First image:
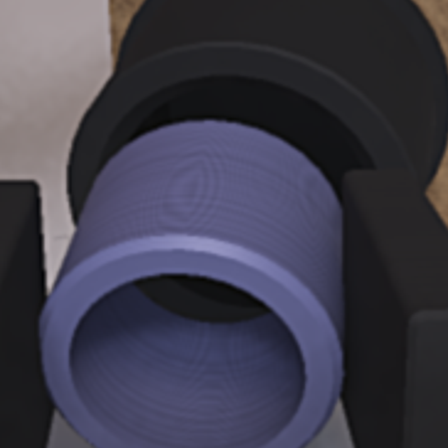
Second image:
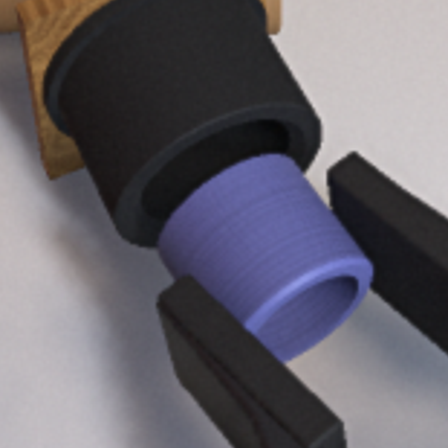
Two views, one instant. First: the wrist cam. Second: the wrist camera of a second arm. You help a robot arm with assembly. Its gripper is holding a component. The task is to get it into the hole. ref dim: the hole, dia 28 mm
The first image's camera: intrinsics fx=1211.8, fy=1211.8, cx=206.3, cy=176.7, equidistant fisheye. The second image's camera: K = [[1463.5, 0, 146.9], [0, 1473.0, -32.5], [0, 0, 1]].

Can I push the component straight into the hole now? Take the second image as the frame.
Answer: No. Tilt the component's rear end 6° to the left, pivoting on its leading end. Move the component 1.5 mm to the right. Then push it straight in.
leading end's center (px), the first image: (213, 240)
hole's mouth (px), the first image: (238, 211)
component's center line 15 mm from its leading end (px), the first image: (196, 324)
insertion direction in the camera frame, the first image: [0.22, -0.48, 0.85]
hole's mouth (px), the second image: (221, 180)
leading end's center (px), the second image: (228, 211)
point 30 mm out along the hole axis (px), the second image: (304, 332)
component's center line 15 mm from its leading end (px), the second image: (278, 282)
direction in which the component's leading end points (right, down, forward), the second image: [-0.50, -0.66, 0.56]
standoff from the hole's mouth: 5.8 mm
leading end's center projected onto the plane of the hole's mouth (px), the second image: (213, 184)
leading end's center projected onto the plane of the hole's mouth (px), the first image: (225, 212)
